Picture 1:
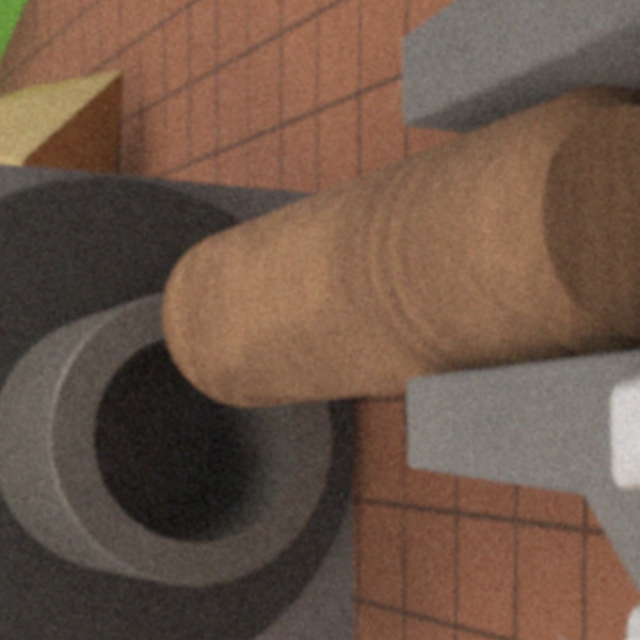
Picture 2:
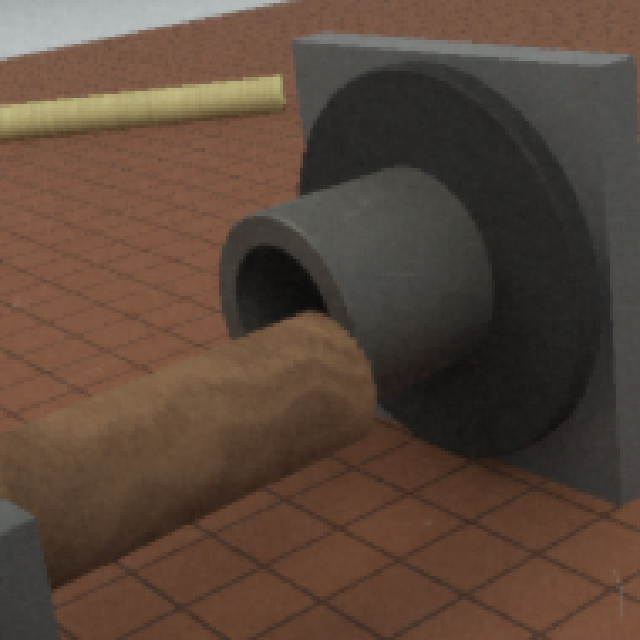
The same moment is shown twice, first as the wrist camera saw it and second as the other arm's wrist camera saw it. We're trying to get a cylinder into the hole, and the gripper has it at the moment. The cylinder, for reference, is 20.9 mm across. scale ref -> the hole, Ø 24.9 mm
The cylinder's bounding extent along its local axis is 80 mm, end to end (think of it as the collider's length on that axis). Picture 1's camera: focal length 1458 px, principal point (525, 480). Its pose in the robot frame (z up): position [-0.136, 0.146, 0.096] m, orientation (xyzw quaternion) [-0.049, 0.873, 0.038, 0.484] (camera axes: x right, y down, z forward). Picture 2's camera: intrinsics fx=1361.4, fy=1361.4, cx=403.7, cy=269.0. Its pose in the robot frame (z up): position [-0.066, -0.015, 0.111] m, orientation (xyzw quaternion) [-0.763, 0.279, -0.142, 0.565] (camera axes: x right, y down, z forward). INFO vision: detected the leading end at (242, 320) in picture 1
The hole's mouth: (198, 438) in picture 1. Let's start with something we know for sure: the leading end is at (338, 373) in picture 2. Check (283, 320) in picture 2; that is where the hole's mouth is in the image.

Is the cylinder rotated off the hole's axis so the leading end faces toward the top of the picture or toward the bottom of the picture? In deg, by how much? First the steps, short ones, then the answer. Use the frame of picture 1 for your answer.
Leading end at (242, 320)
50 mm back along its center line: (443, 270)
If it were straight, that would be at (443, 270)
The difference has a component of 0.0 px toward the top of the picture
At about 11.17 px/mm, that's 0.0 / 11.17 = 0.0 mm
Its rear end leans asin(0.0 / 50) = 0° that way
Answer: 0°
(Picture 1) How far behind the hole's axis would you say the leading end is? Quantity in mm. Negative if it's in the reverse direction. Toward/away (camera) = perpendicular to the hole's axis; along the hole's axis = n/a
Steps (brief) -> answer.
Picture 1: leading end at (242, 320), hole at (198, 438)
Picture 2: leading end at (338, 373), hole at (283, 320)
Let g be the gap along the axis, d the offset away from picture 1's camera, and s the offset downward in picture 1
s ≈ -12.9 mm
In picture 1 it looks 6.1 mm out along the axis: 0.33 g + 0.94 d + 0.1 s = 6.1
In picture 2 it looks -4.6 mm out along the axis: 0.84 g + 0.14 d + 0.53 s = -4.6
Solving: g = 1.4 mm, d = 7.4 mm
Answer: 7.4
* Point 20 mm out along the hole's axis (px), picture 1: (262, 434)
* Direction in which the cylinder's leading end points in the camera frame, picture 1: [-0.53, 0.00, 0.85]
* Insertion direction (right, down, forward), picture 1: [-0.53, 0.00, 0.85]
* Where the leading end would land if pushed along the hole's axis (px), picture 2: (344, 370)
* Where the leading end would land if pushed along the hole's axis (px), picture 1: (238, 321)
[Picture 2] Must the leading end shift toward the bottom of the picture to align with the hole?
No
